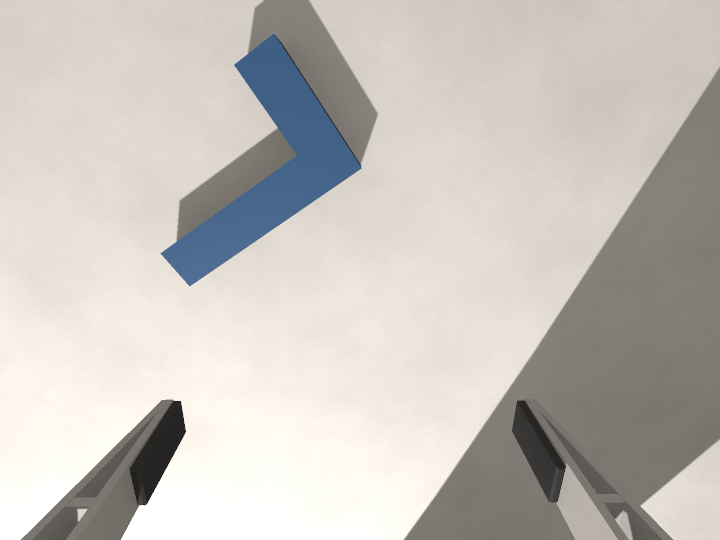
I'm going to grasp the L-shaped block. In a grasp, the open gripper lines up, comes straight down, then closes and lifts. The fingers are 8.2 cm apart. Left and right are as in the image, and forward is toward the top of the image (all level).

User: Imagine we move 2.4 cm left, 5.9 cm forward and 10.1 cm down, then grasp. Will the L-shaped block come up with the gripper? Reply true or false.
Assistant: true

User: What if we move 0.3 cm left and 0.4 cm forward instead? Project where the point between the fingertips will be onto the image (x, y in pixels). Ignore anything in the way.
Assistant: (338, 403)

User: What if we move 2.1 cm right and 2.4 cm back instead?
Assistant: (427, 487)

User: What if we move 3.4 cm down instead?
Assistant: (350, 345)

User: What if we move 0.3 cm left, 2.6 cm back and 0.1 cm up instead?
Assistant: (340, 497)
